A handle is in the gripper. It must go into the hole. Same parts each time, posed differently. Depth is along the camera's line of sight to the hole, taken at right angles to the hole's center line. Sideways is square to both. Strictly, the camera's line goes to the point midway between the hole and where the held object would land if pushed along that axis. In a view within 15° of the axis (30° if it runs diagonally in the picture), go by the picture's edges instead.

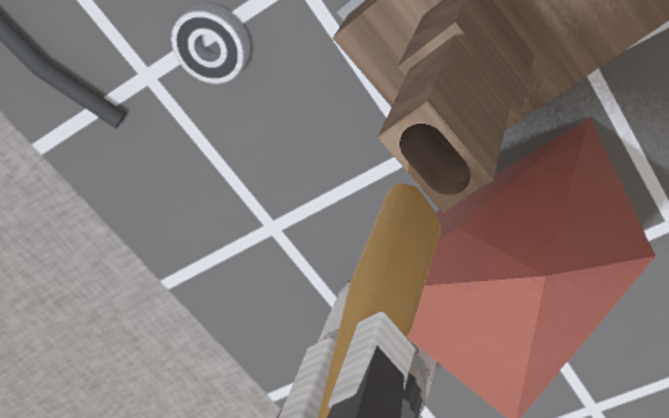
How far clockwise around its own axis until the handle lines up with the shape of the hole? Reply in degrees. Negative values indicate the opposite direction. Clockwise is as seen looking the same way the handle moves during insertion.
-4.5
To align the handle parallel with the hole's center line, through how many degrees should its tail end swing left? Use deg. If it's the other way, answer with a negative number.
0.0
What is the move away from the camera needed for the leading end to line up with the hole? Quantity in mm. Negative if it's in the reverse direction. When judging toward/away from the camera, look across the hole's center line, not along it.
-6.0
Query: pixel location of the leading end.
(417, 202)

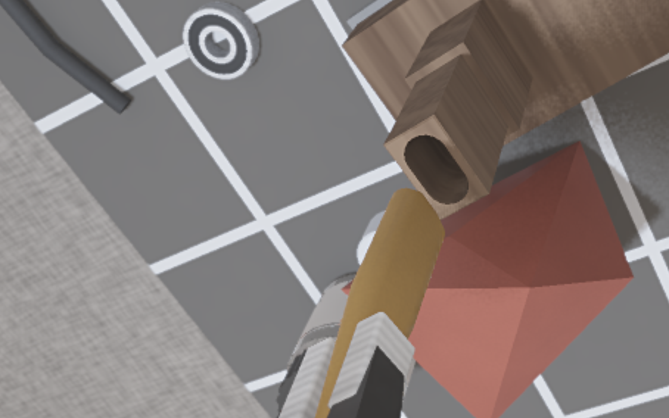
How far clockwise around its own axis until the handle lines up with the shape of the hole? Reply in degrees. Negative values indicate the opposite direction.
0.0
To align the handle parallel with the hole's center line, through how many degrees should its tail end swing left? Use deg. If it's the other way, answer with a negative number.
-0.1
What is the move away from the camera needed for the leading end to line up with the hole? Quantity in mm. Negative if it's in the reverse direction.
0.0
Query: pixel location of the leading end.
(422, 207)

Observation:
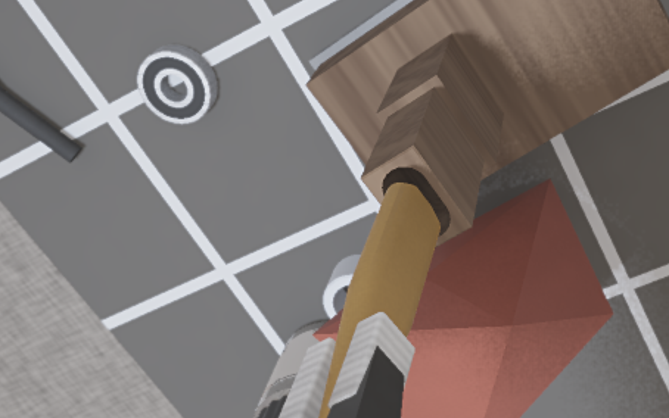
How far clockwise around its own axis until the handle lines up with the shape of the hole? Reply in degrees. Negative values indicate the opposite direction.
0.0
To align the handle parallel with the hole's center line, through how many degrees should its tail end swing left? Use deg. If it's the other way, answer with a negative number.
-0.9
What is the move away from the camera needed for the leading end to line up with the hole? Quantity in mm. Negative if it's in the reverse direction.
2.6
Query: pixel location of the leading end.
(416, 201)

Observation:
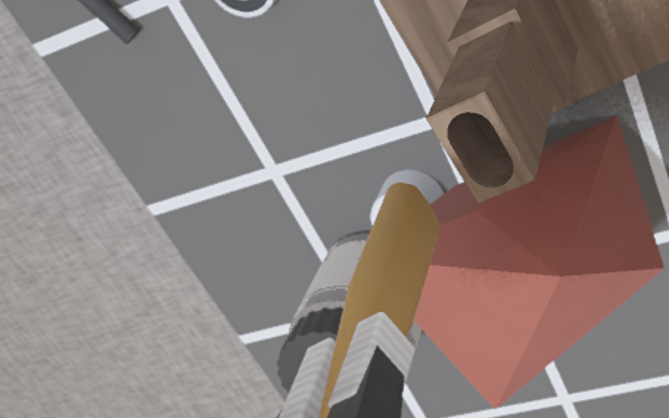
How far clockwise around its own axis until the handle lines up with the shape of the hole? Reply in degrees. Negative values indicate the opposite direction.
4.8
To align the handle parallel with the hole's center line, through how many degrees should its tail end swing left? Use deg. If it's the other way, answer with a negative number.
2.0
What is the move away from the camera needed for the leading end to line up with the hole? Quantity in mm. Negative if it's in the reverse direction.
-11.6
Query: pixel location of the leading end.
(416, 201)

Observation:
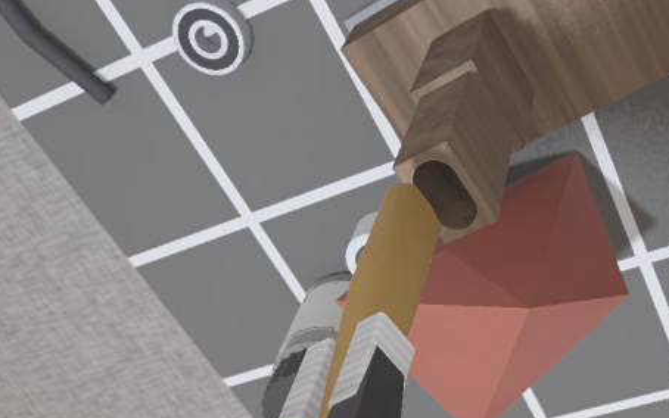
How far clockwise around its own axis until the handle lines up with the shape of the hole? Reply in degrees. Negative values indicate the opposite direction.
2.9
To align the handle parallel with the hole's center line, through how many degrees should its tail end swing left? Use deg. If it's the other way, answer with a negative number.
0.0
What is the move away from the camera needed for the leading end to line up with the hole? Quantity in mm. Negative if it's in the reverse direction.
2.7
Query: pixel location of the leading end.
(416, 201)

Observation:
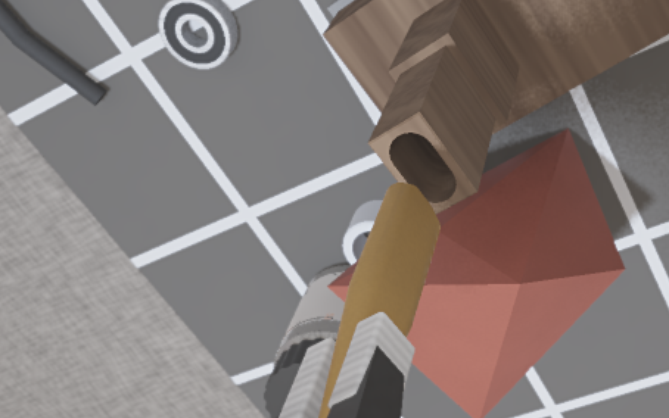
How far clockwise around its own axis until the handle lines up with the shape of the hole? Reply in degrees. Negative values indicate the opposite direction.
0.0
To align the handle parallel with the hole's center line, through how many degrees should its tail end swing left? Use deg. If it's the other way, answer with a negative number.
0.0
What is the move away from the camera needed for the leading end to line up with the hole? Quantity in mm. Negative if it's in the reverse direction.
-0.8
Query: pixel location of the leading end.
(417, 201)

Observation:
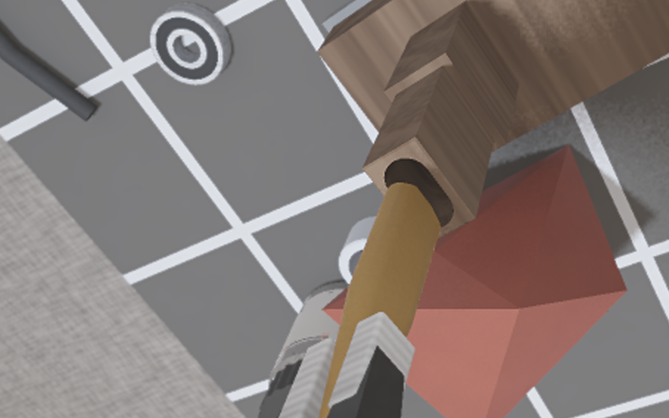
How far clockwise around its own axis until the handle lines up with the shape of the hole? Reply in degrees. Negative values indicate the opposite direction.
0.0
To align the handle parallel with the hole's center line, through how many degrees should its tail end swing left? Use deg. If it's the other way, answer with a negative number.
0.0
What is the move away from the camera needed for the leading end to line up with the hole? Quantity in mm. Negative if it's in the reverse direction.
0.0
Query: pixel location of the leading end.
(416, 201)

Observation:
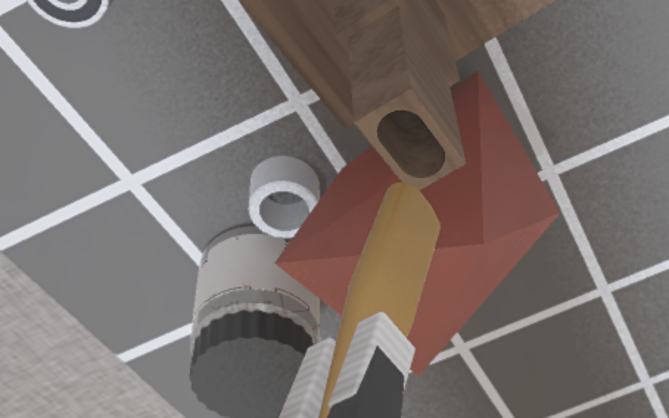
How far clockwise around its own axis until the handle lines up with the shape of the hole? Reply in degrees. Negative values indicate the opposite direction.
3.7
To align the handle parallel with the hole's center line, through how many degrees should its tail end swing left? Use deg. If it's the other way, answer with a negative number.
-13.8
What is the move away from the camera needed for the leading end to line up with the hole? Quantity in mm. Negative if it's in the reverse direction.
-6.2
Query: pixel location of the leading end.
(416, 201)
